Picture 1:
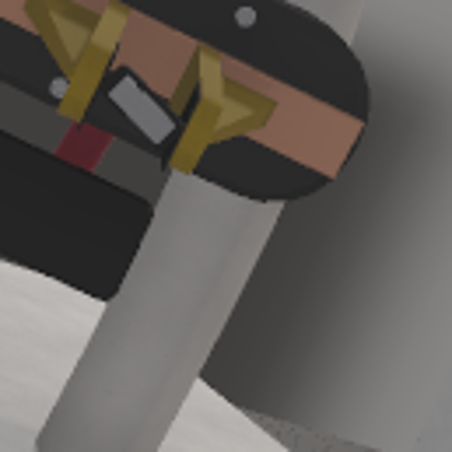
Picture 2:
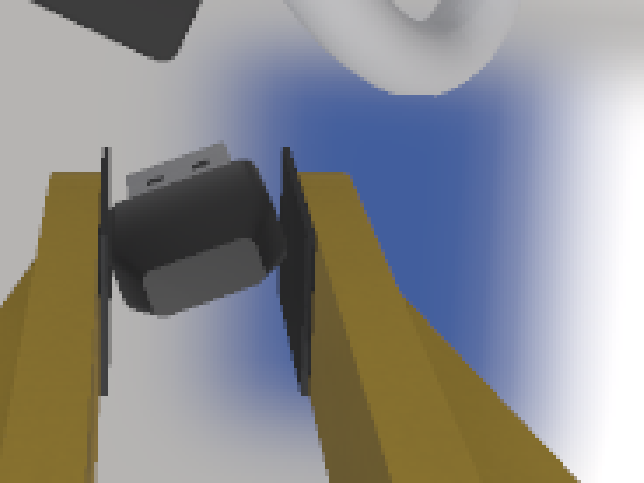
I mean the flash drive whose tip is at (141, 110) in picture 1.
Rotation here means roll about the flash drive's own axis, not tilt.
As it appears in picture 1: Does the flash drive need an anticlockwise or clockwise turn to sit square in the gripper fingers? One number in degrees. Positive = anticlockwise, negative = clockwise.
20
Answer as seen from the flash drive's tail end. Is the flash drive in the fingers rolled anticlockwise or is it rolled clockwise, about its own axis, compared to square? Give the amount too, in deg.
Anticlockwise, 20°
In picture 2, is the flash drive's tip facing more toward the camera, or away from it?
Away
